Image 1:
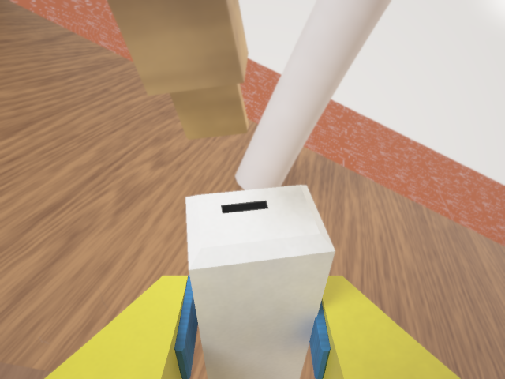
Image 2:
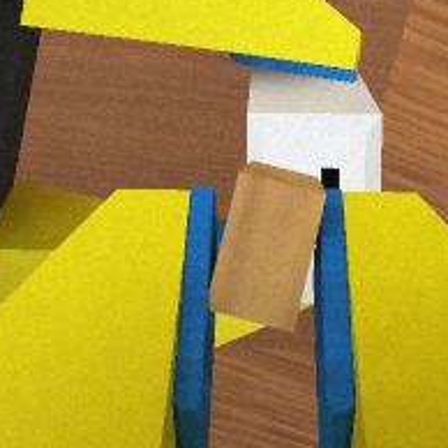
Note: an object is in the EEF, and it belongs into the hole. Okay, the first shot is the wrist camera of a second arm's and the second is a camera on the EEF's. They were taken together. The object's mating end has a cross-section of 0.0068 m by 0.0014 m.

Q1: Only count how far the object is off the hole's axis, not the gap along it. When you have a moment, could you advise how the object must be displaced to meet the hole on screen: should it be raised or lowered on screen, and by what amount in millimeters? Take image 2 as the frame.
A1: Lowered, 4 mm
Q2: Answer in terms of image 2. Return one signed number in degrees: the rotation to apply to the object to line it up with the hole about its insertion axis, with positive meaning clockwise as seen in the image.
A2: -13.4
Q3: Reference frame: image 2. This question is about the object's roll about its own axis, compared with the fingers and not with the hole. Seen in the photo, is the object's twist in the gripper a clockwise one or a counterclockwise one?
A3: It's a clockwise twist.
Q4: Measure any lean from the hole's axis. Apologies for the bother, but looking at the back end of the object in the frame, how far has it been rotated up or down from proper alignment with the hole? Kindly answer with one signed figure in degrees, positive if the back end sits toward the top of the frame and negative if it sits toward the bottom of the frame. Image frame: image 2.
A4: +11.5°
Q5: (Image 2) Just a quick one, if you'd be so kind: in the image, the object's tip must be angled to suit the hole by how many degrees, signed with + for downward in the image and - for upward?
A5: -11.5°
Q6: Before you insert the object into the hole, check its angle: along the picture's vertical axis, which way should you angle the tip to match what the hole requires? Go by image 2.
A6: Up
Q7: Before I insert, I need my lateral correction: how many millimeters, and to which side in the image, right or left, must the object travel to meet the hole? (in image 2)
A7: 6 mm, right
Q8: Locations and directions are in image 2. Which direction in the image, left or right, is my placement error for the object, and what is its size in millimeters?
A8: Left, 6 mm
